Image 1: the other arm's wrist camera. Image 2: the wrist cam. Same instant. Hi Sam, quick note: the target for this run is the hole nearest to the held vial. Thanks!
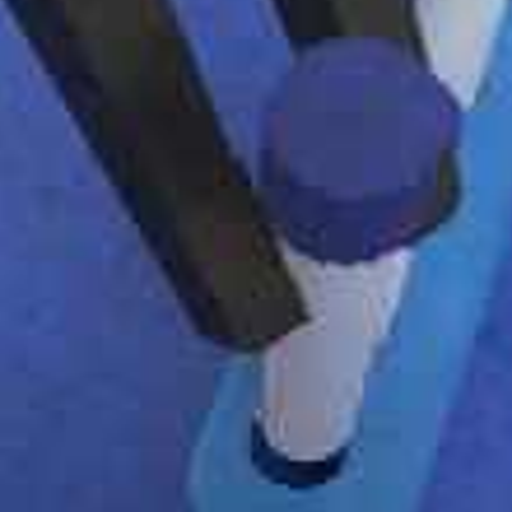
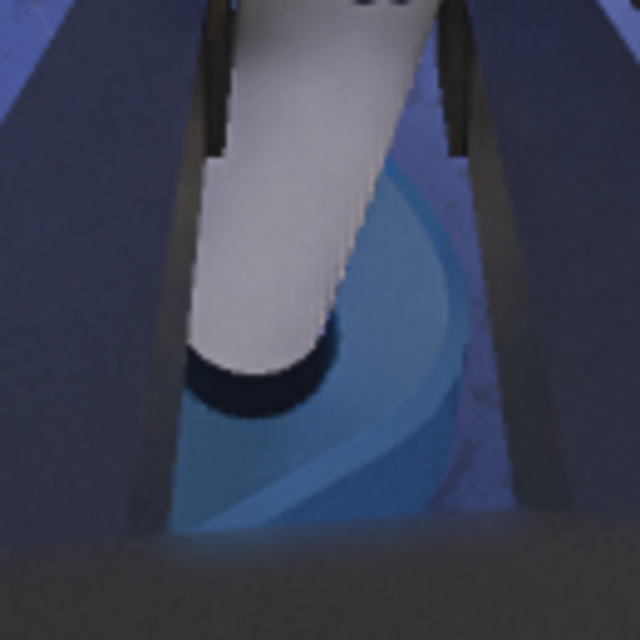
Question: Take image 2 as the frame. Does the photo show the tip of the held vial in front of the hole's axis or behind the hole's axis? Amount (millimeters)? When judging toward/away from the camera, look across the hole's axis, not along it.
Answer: 0.2 mm behind

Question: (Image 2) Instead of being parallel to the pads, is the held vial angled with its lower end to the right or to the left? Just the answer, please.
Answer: left

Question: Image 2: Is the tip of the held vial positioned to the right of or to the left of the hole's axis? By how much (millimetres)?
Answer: 0.1 mm left

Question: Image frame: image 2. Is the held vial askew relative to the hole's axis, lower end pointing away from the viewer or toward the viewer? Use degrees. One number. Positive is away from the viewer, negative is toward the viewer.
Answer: -4

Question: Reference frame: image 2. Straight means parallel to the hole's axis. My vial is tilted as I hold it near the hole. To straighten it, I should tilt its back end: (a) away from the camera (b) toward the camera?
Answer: b

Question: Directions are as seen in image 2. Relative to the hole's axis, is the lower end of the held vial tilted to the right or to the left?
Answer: left
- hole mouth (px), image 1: (298, 443)
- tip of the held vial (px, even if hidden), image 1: (306, 419)
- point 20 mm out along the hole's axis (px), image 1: (318, 351)
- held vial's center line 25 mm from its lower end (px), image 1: (321, 328)
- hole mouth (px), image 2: (253, 335)
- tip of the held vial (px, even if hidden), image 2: (249, 304)
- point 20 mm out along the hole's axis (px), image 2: (244, 234)
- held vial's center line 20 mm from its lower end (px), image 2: (287, 171)
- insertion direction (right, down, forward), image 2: [0.01, 0.48, 0.88]
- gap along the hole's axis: 5.8 mm
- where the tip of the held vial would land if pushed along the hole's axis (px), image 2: (251, 332)
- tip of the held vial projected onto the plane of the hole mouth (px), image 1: (300, 444)
